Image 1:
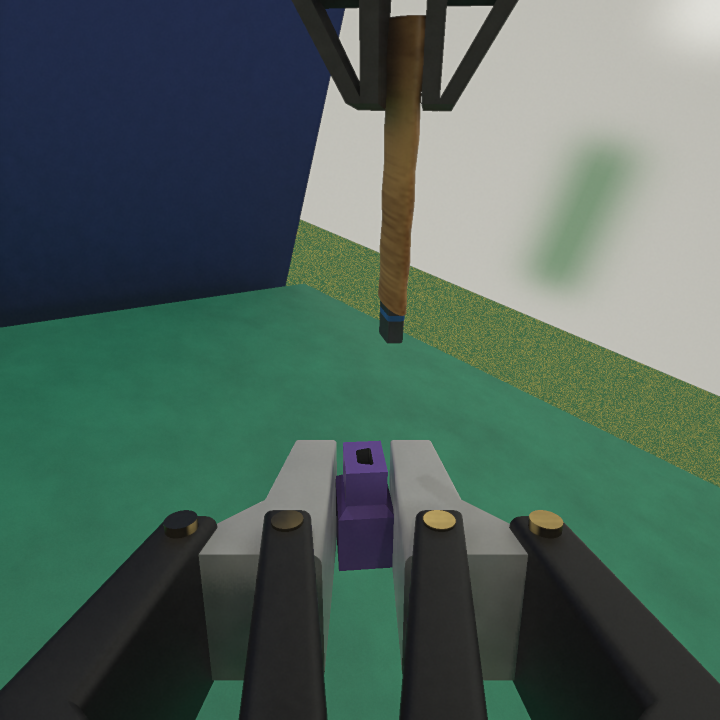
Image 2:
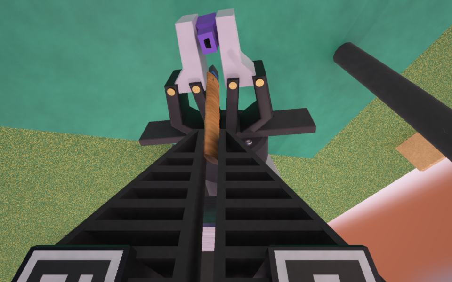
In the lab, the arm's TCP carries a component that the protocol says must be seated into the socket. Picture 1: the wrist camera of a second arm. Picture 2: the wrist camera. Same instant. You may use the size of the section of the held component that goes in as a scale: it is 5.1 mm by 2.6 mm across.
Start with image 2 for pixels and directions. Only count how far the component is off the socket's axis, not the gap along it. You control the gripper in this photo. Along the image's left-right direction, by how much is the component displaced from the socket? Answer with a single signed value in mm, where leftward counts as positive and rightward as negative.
-3.9 mm
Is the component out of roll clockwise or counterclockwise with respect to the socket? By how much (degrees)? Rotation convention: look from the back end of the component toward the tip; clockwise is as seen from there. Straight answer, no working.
13.8° counterclockwise
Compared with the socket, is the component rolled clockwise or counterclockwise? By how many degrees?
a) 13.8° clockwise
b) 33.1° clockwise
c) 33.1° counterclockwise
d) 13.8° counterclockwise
d
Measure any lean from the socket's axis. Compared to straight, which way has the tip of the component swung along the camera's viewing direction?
Toward the camera
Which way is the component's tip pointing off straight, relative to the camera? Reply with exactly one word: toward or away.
toward
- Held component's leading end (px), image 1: (389, 336)
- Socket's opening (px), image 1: (364, 456)
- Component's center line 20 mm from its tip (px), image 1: (396, 216)
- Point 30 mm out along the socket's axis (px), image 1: (367, 303)
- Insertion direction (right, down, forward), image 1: [-0.02, 0.91, 0.41]
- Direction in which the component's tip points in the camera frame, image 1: [-0.02, 0.83, 0.56]
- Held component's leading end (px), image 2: (213, 69)
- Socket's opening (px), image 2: (207, 43)
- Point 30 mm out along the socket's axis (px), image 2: (203, 76)
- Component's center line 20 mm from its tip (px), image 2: (212, 105)
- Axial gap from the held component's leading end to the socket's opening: 24.6 mm
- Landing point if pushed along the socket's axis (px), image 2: (215, 44)
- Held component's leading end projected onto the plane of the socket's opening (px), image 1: (384, 459)
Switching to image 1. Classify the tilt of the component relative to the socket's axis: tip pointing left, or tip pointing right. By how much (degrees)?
0.4° left
